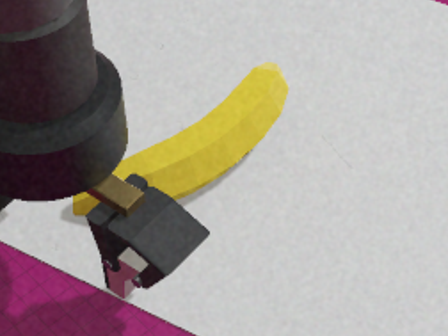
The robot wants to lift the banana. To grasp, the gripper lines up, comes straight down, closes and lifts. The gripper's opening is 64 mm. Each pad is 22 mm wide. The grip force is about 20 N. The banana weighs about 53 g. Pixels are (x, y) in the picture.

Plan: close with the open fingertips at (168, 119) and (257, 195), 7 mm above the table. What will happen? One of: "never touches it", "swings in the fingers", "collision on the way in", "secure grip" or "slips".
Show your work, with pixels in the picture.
Way in: clear.
The fingers overlap it by 18 mm from their tips.
Width at the pads: 30 mm
Once gripped, the pads press on it head-on.
Weight: about 53 g
Center of mass: (203, 143), 5 mm horizontally from the middle of where it's gripped
The pads can hold that.
Answer: secure grip
